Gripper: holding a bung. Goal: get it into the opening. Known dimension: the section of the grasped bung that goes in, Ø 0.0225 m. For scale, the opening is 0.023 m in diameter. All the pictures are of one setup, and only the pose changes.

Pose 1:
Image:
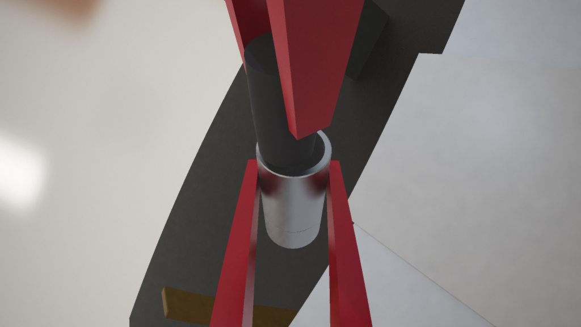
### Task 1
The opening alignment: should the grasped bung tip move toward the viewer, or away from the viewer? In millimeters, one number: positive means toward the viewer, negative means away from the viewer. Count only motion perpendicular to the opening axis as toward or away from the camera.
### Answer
0.0
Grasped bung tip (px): (286, 145)
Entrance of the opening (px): (293, 146)

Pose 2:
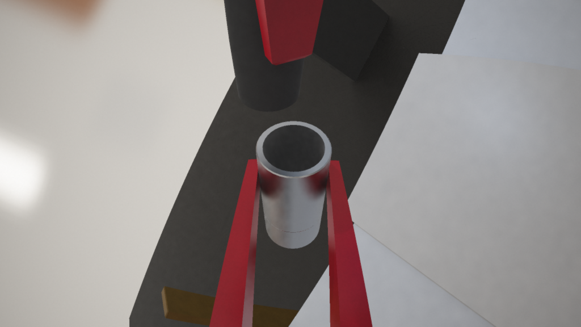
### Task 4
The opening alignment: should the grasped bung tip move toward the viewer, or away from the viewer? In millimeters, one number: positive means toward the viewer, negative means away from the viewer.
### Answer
4.9
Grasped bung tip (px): (268, 90)
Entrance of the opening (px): (293, 146)

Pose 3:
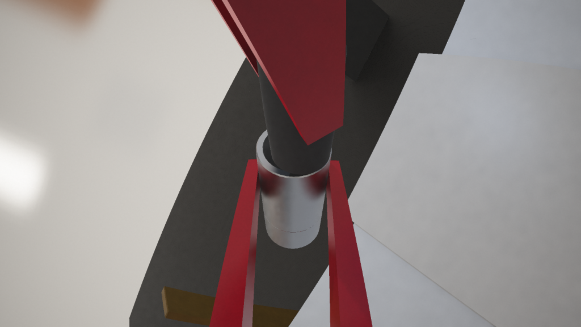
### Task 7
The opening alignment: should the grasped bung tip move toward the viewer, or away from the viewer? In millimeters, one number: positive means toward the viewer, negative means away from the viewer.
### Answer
-6.5
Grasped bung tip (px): (300, 151)
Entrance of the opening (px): (293, 146)

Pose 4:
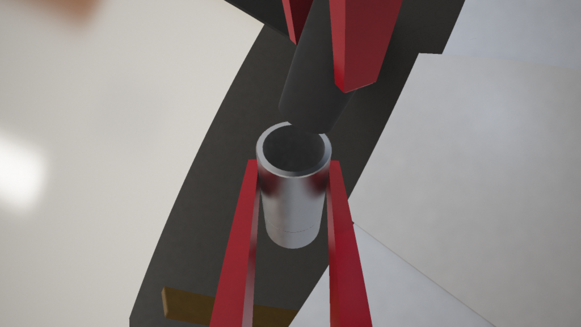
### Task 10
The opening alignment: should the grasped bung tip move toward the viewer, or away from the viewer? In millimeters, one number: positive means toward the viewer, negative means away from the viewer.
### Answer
2.4
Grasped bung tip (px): (306, 114)
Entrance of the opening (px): (293, 146)
